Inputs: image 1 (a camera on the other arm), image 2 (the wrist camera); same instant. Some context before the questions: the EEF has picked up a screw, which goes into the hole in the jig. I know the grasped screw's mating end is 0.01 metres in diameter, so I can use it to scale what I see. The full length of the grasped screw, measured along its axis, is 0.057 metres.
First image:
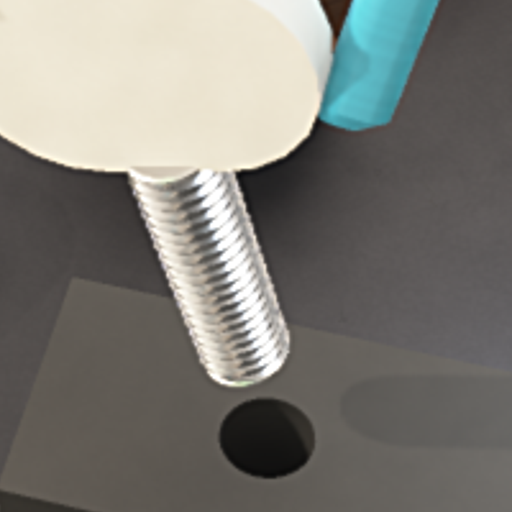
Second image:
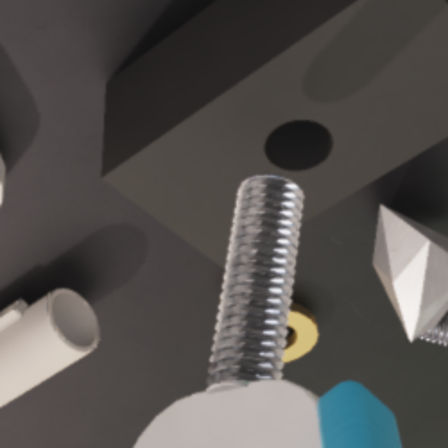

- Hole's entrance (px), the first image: (267,437)
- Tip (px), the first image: (246,353)
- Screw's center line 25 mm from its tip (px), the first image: (191,201)
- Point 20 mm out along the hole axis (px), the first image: (280,332)
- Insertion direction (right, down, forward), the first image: [0.02, 0.49, 0.87]
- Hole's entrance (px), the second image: (298,146)
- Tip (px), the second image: (271,190)
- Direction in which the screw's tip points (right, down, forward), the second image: [0.14, -0.83, 0.55]
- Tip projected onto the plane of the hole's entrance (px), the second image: (265,146)
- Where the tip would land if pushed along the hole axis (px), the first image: (241,404)
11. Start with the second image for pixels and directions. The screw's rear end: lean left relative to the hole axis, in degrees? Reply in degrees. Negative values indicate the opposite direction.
13
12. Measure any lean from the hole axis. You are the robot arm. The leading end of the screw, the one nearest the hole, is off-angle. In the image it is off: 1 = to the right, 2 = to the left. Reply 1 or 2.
1
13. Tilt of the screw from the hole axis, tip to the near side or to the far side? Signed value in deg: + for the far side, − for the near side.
-10
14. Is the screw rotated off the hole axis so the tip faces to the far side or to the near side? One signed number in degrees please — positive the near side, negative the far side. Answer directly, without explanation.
10
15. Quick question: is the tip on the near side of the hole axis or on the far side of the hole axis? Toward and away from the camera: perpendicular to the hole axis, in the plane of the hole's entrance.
Near side
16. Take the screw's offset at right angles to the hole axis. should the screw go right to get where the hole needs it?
yes
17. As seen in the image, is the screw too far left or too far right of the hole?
Too far left
